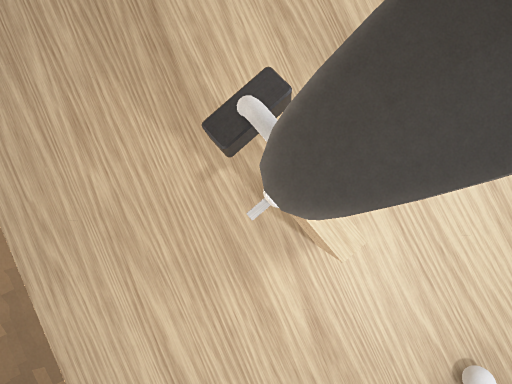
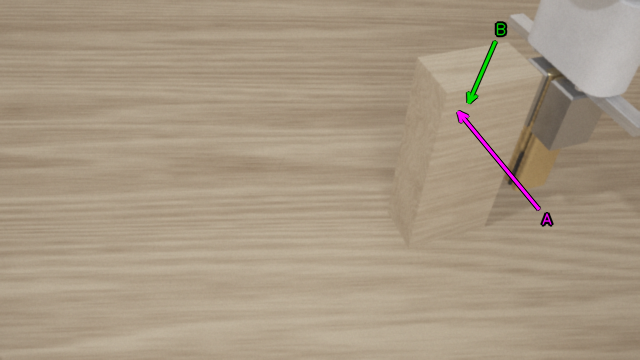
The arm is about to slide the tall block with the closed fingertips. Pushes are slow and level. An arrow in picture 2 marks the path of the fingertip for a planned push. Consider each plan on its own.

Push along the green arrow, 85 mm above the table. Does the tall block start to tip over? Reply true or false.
true

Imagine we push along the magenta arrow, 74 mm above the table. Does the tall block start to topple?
Yes.
